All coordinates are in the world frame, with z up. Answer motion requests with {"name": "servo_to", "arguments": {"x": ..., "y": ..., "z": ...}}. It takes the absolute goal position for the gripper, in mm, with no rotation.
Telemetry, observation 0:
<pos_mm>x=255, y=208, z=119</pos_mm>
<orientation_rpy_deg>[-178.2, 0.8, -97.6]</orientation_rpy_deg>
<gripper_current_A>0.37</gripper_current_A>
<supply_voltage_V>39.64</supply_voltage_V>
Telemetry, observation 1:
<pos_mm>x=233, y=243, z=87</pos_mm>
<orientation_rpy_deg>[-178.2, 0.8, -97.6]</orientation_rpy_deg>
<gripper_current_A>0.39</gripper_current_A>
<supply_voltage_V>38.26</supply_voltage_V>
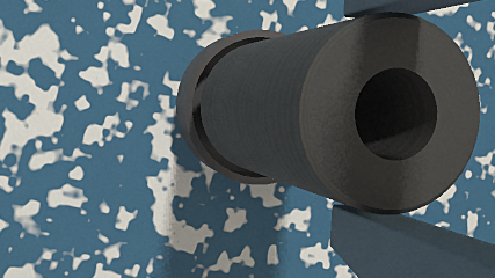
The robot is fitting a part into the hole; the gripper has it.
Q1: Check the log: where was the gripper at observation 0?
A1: x=255, y=208, z=119
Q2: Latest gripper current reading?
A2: 0.39 A
